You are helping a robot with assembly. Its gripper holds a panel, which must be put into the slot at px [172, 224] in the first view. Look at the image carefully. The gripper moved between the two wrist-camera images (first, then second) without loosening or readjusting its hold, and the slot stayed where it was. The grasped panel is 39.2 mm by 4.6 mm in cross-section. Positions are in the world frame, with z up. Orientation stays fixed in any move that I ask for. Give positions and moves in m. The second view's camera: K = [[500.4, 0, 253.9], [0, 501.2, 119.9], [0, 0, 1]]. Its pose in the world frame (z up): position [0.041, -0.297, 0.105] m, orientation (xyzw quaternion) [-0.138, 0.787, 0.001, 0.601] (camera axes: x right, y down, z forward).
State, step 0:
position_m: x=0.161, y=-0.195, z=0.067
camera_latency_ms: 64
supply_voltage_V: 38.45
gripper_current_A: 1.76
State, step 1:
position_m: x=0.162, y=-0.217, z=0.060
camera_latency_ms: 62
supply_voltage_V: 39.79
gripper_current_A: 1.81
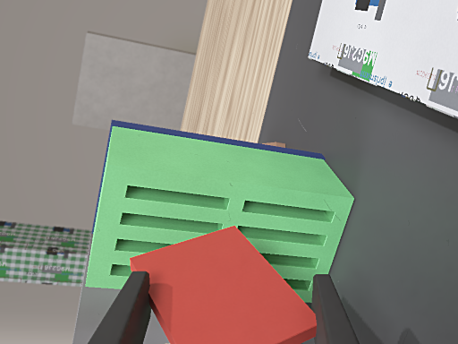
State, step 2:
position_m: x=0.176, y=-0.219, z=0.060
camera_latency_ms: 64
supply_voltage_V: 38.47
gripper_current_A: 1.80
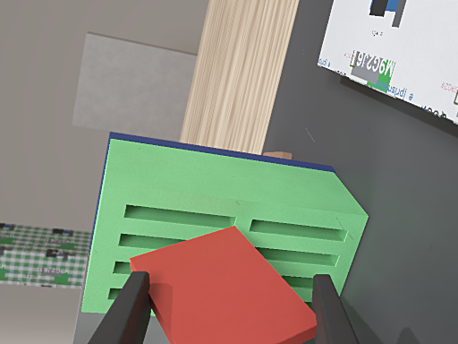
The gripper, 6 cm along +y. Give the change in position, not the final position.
x=0.000, y=0.060, z=0.000
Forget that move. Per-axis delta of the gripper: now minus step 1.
x=0.014, y=-0.002, z=0.000
